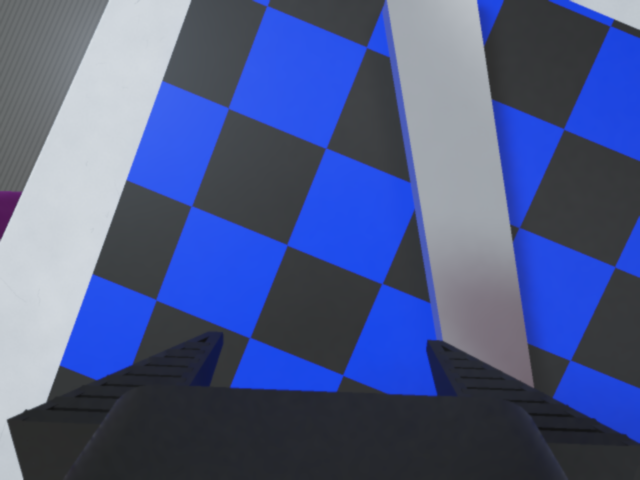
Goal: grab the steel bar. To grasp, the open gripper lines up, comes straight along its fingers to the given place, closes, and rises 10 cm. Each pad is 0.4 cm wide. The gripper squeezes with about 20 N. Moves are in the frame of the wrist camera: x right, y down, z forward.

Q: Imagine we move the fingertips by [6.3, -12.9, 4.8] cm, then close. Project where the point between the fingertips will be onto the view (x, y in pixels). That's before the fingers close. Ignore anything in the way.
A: [467, 22]

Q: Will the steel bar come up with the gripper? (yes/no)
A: no

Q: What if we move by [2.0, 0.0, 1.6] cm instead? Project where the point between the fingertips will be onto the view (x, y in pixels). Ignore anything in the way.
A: [379, 330]

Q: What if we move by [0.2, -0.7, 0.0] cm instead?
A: [329, 321]

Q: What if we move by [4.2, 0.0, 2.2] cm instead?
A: [434, 327]

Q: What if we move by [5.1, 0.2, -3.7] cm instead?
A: [535, 384]
